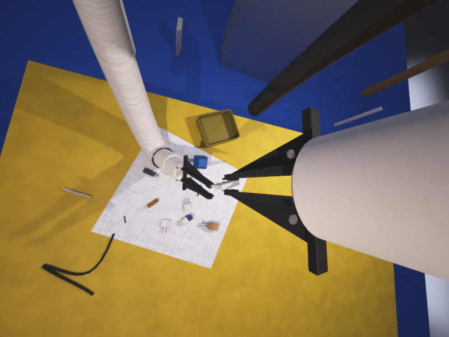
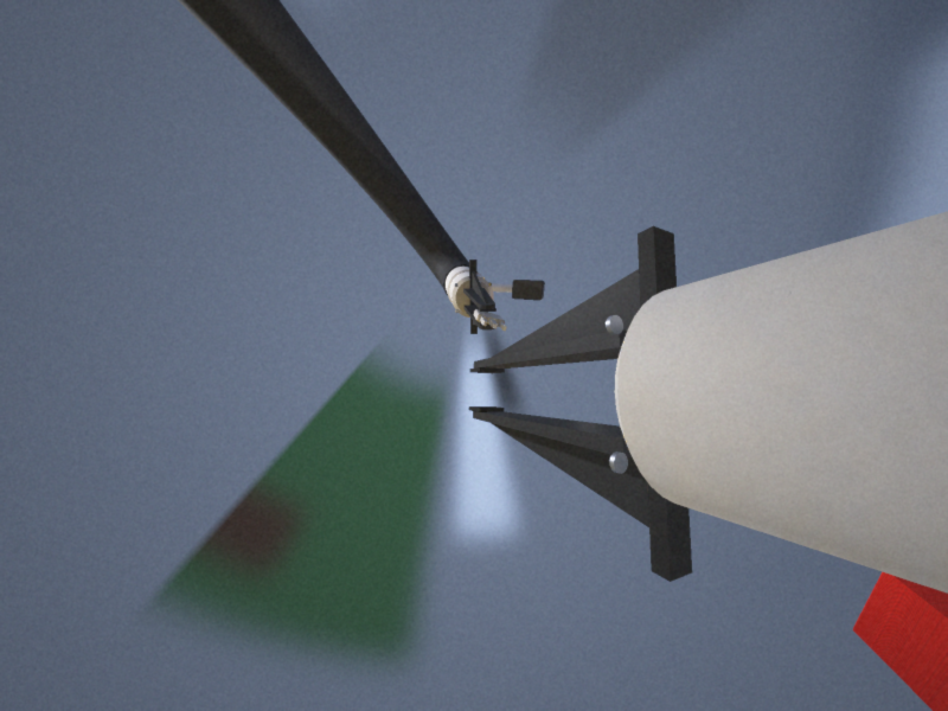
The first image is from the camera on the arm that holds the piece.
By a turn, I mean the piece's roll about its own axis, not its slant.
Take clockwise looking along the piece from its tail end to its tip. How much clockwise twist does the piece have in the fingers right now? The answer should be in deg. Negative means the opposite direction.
-17

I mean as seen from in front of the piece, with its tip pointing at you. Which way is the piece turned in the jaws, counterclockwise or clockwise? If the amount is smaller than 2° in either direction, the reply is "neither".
clockwise

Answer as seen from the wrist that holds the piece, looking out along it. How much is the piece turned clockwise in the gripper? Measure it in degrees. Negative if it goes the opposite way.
-17

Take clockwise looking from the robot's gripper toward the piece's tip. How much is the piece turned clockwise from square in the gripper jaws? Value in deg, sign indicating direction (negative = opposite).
-17

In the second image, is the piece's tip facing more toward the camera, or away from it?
toward
